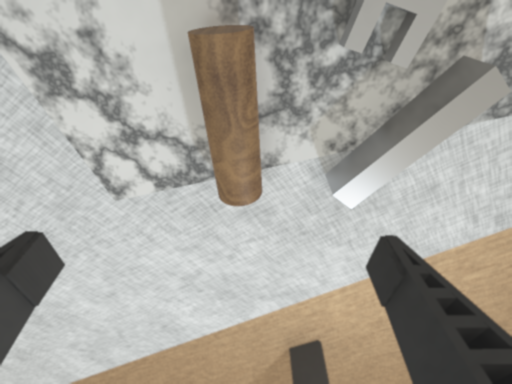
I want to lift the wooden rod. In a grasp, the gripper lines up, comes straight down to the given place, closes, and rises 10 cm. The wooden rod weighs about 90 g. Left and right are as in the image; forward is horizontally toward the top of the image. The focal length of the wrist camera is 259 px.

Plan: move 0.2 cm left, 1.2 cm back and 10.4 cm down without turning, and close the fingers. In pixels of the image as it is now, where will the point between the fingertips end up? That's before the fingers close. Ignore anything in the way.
[231, 140]

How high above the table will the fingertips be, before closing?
3.9 cm

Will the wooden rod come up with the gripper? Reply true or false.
false
